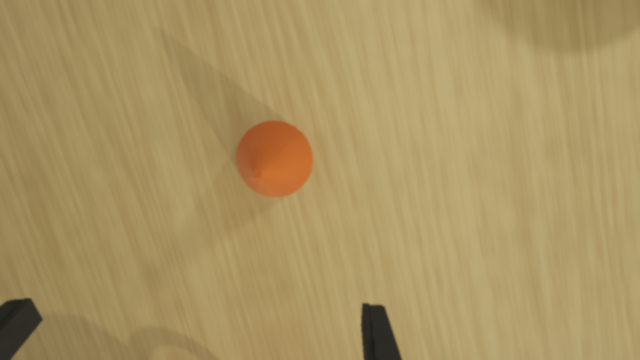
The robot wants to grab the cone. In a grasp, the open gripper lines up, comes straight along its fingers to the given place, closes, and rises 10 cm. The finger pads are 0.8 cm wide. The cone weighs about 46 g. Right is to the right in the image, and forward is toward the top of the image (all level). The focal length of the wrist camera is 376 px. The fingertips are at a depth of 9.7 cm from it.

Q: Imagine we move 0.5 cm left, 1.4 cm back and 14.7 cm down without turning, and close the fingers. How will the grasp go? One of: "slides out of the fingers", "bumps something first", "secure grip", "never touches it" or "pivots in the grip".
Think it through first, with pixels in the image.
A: Open fingertips: (207, 213) and (336, 213)
Their height above the table: 2.5 cm
Way in: clear.
Between the pads: nothing. They close 1.5 cm to the side of it.
Answer: never touches it

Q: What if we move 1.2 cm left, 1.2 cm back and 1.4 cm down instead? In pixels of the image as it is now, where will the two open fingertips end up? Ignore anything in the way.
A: (42, 320) and (317, 325)

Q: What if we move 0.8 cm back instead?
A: (42, 336) and (360, 342)

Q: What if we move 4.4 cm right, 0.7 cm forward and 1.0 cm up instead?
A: (188, 308) and (565, 313)

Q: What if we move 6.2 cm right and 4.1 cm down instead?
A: (292, 253) and (526, 255)
